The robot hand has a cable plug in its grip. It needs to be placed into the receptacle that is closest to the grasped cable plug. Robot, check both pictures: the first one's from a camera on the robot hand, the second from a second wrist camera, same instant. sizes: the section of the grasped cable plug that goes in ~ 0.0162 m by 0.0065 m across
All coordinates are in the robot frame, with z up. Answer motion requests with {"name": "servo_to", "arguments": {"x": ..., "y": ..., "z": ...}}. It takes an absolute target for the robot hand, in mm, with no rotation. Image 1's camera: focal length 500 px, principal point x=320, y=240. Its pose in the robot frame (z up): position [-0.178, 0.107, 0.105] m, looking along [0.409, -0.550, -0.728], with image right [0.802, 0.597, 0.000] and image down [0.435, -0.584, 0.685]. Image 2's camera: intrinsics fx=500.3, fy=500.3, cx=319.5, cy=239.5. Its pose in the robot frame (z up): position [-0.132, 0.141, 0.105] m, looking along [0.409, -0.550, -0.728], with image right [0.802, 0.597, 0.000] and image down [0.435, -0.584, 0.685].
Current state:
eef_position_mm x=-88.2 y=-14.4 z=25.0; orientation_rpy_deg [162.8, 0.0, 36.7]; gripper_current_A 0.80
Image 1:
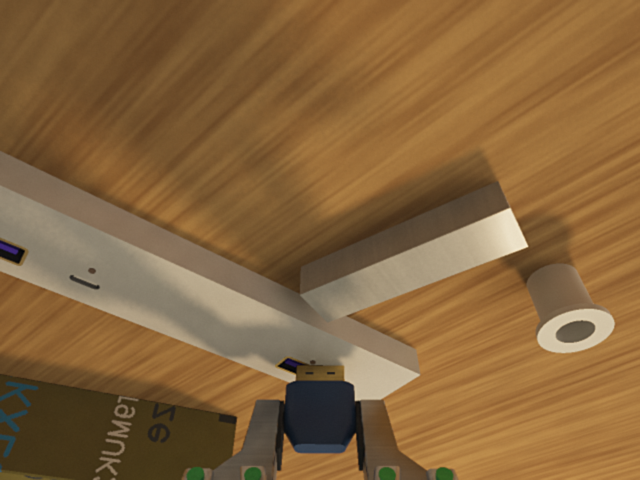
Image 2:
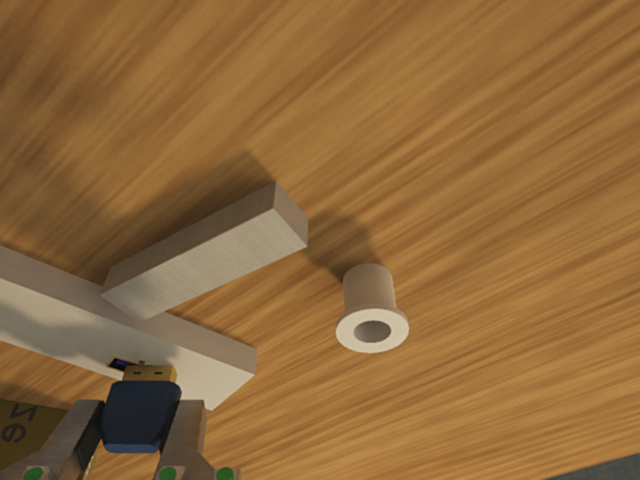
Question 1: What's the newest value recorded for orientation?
[162.8, 0.0, 36.7]
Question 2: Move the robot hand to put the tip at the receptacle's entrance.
{"name": "servo_to", "arguments": {"x": -92.9, "y": -18.4, "z": 24.7}}
